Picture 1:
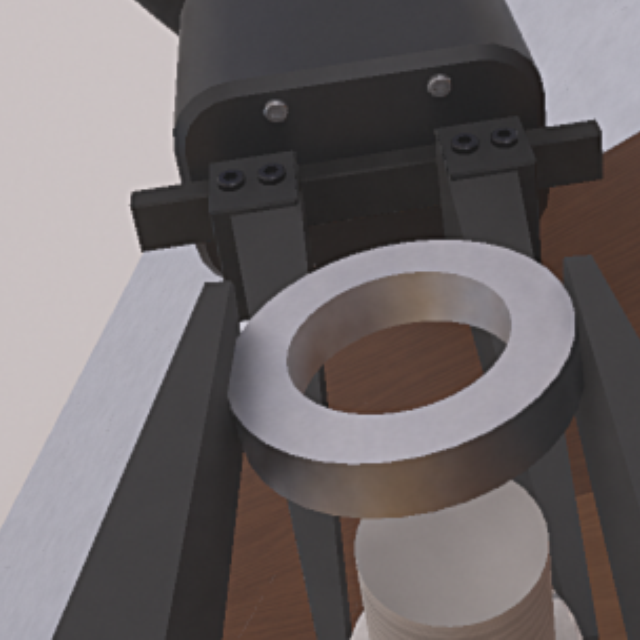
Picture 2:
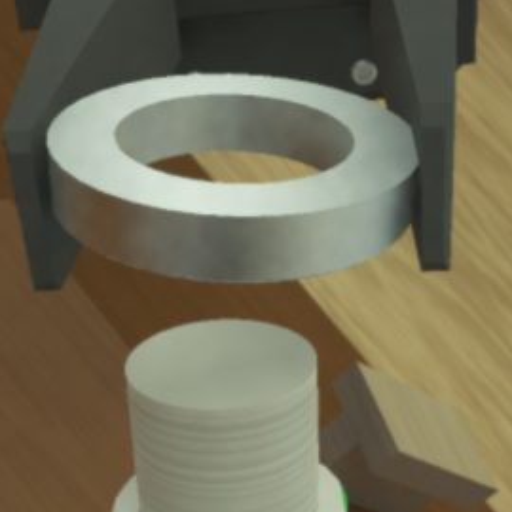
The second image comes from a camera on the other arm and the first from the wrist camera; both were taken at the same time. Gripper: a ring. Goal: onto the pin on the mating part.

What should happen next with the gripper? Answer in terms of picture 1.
Swing the ring's back end 5° right and 6° closer to the camera, pivoting on its leading end. Move the ring 2.4 mm right and 2.3 mm closer to the camera. Then slide it straight on.
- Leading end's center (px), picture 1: x=410, y=389
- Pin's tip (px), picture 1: x=450, y=539
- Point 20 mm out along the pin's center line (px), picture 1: x=435, y=407
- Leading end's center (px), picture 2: x=232, y=195
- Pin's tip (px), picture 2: x=220, y=361
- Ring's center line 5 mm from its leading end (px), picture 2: x=233, y=151
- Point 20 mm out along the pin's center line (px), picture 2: x=210, y=196
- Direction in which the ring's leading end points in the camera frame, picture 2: [-0.03, 0.85, 0.52]
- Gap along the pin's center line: 20.7 mm
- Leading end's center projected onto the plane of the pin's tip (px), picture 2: x=241, y=369
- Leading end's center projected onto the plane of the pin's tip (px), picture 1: x=428, y=525
